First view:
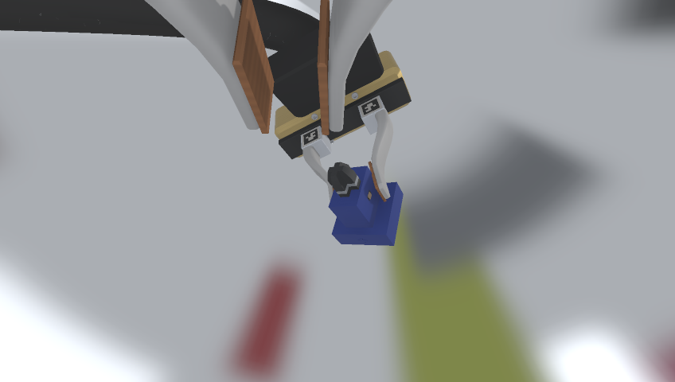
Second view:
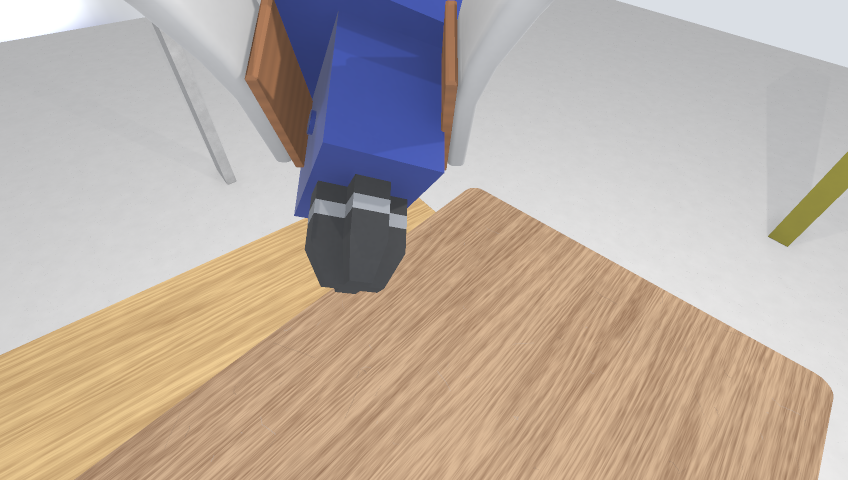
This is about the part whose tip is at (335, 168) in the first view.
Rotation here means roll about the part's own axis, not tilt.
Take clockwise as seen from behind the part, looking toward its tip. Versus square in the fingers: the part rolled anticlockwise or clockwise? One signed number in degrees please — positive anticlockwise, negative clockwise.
24
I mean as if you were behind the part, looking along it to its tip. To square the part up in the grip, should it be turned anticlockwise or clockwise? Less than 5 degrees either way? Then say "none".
clockwise
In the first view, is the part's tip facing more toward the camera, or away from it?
toward
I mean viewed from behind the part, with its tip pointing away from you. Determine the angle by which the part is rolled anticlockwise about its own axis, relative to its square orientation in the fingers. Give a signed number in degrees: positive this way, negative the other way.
24
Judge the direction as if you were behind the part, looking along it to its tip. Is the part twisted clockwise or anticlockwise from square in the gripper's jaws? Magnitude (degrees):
24 degrees anticlockwise
